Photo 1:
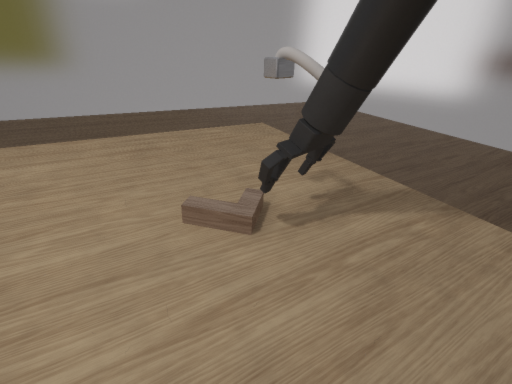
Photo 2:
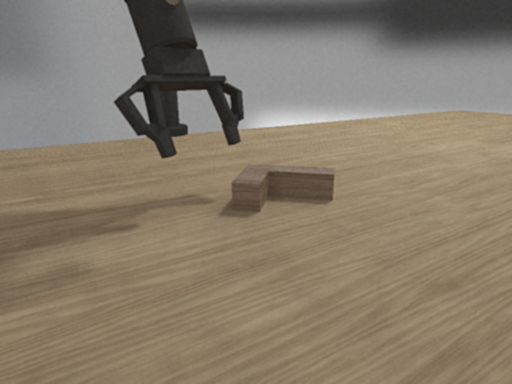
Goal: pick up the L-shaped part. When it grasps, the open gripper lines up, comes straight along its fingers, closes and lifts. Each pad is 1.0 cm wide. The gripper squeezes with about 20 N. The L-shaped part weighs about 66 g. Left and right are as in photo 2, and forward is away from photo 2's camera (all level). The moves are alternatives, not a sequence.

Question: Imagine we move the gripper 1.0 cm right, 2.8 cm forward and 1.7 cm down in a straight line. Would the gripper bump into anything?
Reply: No

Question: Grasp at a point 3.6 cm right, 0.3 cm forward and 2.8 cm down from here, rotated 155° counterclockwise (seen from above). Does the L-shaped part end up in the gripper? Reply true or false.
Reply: false
